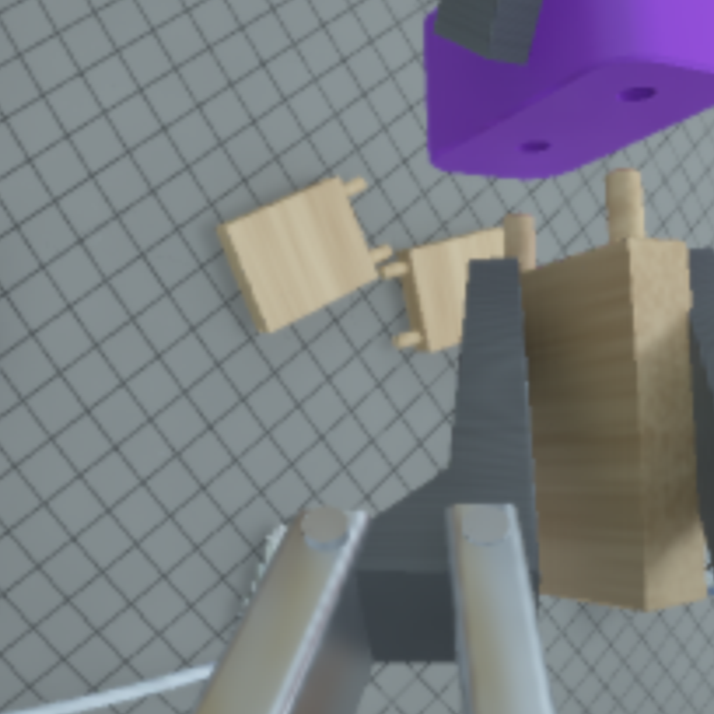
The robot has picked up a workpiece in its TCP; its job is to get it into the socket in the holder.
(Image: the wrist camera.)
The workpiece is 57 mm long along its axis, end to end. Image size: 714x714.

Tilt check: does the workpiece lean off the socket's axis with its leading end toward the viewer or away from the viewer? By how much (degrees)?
1° away

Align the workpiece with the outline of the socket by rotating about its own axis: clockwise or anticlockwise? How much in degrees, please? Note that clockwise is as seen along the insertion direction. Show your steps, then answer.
Across its leading end, its midline runs from (553, 193) to (579, 196)
Matched to the socket, that would run from (553, 193) to (579, 197)
So it's rolled about 1° anticlockwise
So: 1° clockwise

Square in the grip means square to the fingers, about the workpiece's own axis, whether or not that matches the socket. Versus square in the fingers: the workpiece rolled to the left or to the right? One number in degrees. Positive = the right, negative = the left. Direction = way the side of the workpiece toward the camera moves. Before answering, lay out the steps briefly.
Across its leading end, its midline runs from (553, 193) to (579, 196)
Square in the fingers, that would run from (550, 196) to (582, 194)
So it's rolled about 31° to the right
So: 31

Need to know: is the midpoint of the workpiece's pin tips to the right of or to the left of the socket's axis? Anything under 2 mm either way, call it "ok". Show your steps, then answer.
Leading end at (566, 195), socket at (581, 122)
Gap along the axis ≈ 11.4 mm
Pushed straight in, it lands at (559, 121)
Its miss has a component of 21.8 px to the left
Scale that way ≈ 6.69 px/mm
Offset = 21.8 / 6.69 = 3.3 mm
So: Left

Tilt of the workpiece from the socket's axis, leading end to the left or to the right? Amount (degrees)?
2° right
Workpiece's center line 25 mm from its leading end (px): (574, 367)
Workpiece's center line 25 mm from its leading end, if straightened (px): (580, 367)
